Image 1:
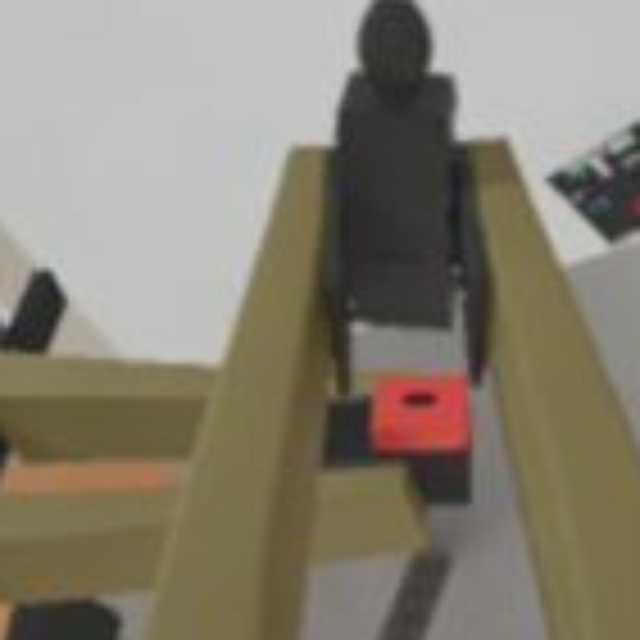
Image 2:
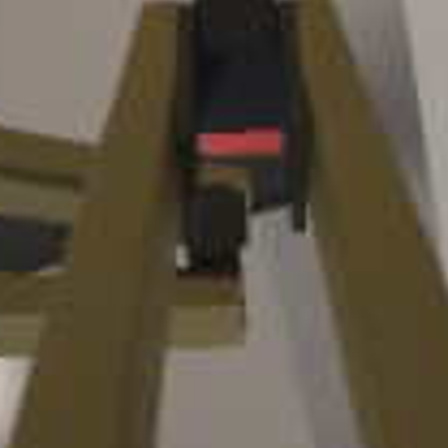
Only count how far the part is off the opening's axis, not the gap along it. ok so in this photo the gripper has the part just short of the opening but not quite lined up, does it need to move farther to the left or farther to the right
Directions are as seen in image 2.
farther to the right
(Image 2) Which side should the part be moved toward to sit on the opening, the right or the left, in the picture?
right
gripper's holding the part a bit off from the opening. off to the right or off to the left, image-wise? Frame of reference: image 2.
to the left
